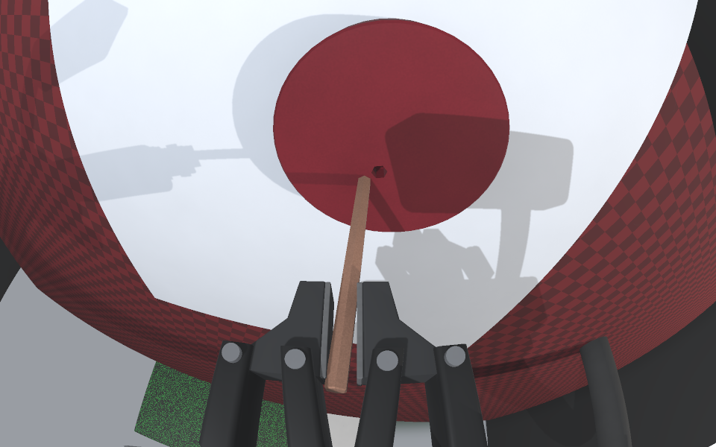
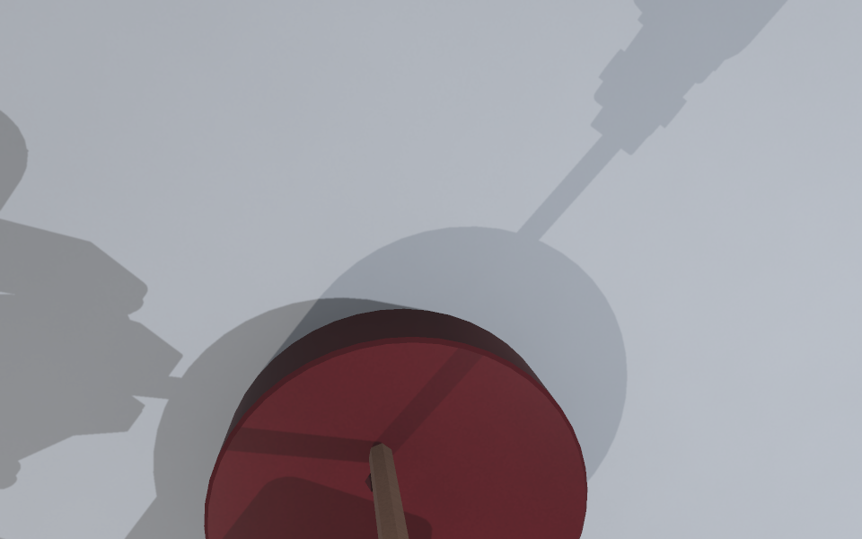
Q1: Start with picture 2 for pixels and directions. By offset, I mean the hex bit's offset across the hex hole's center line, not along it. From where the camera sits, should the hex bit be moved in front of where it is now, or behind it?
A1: behind

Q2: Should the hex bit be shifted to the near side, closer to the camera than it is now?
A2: No

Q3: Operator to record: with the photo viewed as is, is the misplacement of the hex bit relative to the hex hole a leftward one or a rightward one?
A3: Rightward

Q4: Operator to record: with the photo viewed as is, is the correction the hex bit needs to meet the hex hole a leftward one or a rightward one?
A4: Leftward

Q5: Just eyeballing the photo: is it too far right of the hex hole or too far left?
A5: It's too far right.

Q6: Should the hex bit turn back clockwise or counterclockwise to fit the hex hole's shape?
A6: clockwise

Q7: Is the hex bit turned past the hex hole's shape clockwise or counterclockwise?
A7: counterclockwise

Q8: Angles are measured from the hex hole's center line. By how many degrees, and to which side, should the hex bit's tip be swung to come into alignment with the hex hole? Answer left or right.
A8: 2 degrees, right
